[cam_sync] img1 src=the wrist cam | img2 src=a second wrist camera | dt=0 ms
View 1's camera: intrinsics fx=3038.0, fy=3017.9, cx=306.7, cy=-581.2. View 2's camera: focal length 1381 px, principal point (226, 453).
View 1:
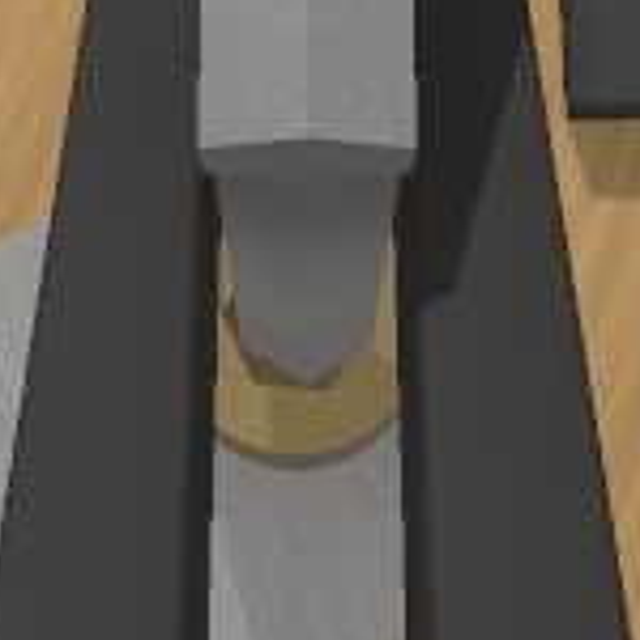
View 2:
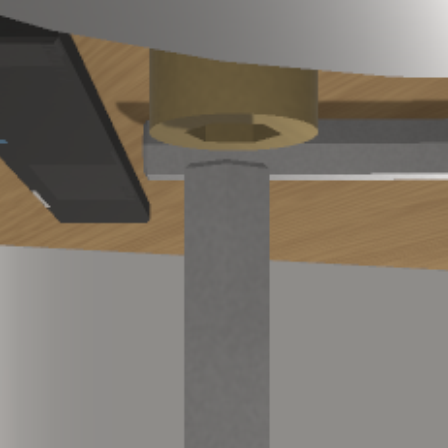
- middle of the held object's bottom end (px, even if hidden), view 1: (307, 307)
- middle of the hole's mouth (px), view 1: (296, 319)
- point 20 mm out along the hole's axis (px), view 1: (295, 275)
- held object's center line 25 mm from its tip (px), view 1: (307, 247)
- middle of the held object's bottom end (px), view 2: (226, 167)
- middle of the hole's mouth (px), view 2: (233, 133)
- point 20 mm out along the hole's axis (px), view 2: (233, 337)
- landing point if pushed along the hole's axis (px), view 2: (226, 133)
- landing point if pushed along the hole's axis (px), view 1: (307, 314)
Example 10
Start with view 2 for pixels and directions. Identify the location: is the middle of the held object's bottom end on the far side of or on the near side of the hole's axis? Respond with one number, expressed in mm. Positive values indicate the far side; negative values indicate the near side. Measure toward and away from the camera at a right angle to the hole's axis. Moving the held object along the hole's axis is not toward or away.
0.3
